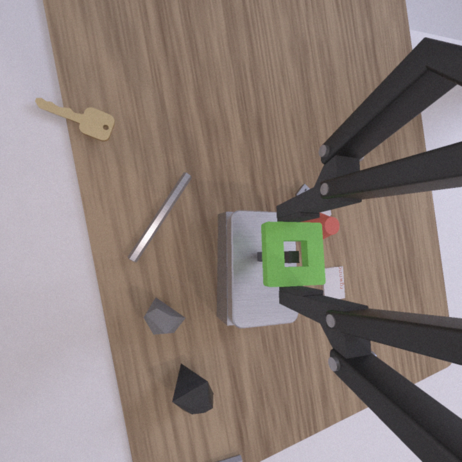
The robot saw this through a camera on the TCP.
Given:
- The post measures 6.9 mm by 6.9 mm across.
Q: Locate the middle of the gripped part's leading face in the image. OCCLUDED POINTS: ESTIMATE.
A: [290, 254]
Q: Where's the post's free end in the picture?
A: [294, 257]
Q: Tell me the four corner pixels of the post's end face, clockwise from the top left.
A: [288, 251], [299, 250], [299, 263], [288, 263]
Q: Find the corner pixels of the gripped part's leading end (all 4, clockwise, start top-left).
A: [260, 223], [315, 224], [318, 283], [263, 286]
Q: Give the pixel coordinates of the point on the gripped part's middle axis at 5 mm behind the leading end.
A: [294, 253]
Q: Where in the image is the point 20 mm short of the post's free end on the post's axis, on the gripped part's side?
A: [316, 257]
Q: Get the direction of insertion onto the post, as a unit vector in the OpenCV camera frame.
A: [-0.31, 0.09, 0.95]
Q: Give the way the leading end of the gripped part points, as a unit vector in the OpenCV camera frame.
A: [-0.26, 0.13, 0.96]
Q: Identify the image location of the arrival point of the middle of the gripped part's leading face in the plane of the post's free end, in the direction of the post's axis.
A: [287, 254]
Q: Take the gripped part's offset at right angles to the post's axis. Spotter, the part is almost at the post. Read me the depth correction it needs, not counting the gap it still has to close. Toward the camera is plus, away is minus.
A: -3.9 mm
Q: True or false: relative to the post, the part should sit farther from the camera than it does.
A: True
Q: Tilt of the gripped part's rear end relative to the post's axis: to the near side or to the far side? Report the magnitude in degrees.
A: 3° to the near side
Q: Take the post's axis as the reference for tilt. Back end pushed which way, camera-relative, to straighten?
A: Away from the camera.
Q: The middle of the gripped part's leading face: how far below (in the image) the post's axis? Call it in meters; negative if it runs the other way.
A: -0.0017
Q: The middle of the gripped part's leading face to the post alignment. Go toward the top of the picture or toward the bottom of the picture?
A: down
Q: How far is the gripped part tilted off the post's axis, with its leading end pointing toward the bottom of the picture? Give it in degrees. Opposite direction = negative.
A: 2
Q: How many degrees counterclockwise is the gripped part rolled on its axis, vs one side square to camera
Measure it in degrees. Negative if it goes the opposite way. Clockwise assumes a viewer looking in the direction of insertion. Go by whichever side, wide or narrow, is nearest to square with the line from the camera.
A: -3
